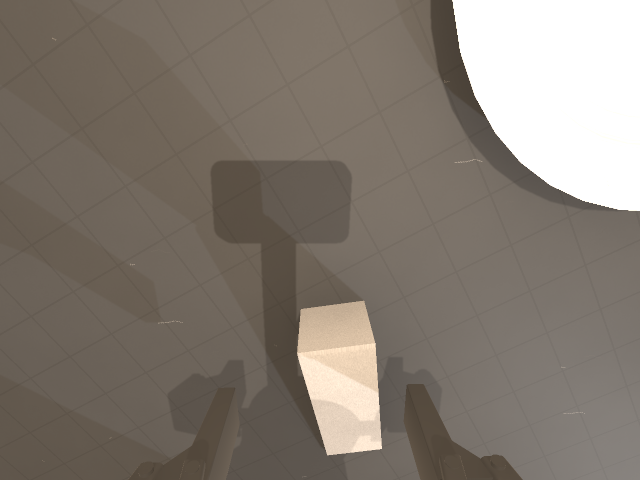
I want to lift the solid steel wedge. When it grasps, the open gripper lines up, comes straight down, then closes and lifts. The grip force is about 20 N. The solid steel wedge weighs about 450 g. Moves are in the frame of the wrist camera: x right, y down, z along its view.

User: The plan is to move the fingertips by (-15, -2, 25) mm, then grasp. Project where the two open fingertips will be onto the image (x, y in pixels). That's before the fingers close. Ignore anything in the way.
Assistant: (219, 380) and (363, 377)

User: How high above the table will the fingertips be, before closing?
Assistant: 6 mm

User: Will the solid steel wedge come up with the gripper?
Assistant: No.
